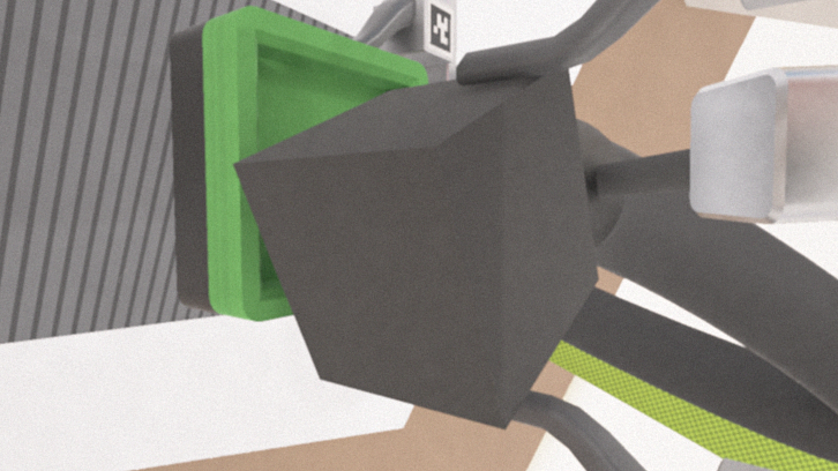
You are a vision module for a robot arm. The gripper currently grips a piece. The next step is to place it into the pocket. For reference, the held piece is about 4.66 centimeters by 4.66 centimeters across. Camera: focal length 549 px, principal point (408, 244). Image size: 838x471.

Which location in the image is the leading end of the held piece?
(356, 226)
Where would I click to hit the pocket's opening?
(351, 173)
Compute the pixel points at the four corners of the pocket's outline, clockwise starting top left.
(263, 41), (414, 84), (414, 268), (267, 290)
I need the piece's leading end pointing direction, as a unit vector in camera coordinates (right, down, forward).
[-0.79, -0.04, 0.61]
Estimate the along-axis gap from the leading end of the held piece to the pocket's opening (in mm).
9.1 mm
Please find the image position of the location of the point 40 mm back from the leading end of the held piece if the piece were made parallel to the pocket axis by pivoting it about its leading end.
(527, 232)
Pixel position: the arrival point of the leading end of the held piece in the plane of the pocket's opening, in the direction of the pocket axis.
(327, 225)
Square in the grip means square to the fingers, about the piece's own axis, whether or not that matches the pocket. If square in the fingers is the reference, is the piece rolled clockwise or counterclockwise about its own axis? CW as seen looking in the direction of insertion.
counterclockwise
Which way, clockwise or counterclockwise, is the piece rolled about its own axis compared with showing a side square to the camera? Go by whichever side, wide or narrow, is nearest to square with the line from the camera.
counterclockwise
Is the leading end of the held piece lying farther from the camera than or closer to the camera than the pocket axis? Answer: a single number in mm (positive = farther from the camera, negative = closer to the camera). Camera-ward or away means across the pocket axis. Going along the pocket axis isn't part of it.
-8.2
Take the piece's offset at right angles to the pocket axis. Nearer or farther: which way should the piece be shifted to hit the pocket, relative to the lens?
Farther
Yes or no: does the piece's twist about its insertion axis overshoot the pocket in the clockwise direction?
No
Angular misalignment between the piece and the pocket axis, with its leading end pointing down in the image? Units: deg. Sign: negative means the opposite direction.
0
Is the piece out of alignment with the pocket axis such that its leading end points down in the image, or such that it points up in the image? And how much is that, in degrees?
0 deg
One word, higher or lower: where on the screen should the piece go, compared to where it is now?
higher
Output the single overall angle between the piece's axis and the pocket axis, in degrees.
0 deg
